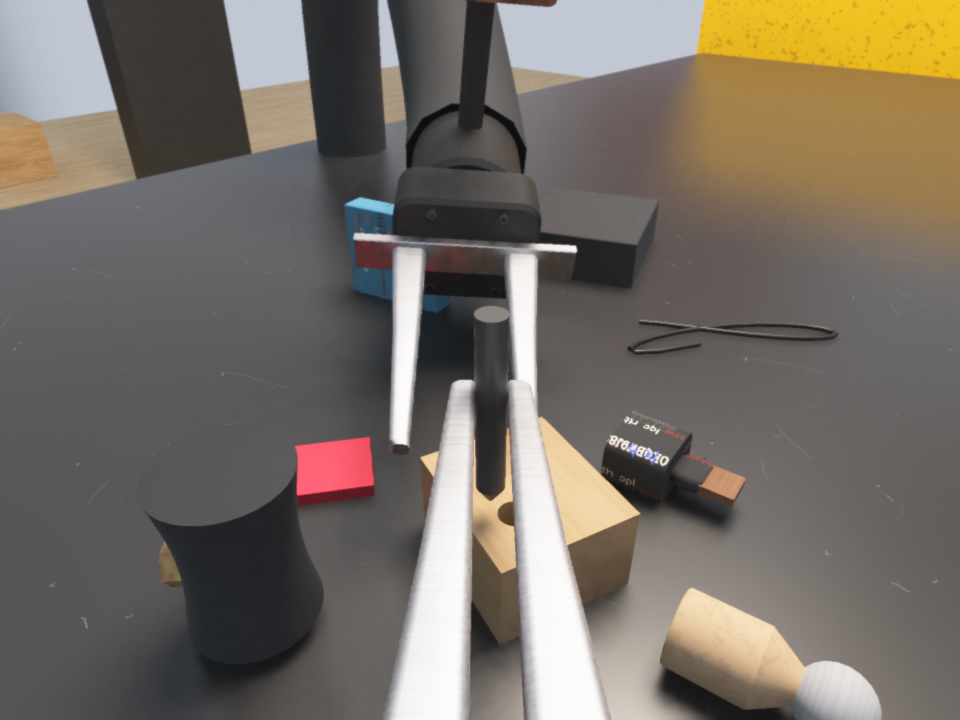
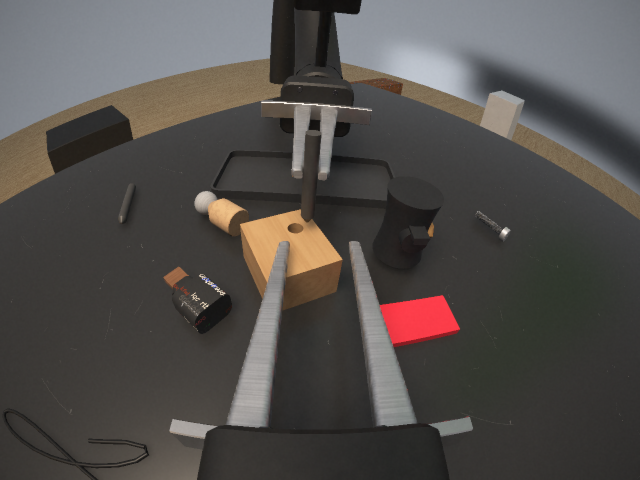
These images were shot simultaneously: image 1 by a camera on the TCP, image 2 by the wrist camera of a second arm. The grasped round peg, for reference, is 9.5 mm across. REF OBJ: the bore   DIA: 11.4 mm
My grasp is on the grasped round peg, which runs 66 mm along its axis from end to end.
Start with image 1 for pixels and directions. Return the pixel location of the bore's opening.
x=514, y=513
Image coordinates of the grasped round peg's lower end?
x=490, y=498
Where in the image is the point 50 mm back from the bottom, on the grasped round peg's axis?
x=491, y=366
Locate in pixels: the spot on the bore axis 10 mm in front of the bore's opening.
x=515, y=490
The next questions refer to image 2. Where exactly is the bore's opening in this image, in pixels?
x=295, y=228
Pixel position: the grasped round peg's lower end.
x=307, y=221
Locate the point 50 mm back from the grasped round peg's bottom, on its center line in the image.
x=311, y=157
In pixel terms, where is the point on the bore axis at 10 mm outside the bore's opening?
x=295, y=217
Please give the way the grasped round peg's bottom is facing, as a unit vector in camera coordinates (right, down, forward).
[-0.07, 0.75, 0.66]
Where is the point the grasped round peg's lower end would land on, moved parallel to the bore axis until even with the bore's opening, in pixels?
x=306, y=228
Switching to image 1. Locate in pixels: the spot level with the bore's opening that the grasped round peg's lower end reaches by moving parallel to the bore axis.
x=490, y=513
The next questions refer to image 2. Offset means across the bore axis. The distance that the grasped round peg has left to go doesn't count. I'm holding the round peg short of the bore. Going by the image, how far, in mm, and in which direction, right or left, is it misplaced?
8 mm, right
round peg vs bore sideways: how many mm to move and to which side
8 mm, left
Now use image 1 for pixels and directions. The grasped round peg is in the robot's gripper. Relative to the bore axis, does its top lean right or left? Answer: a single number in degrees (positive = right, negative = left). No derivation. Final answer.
0
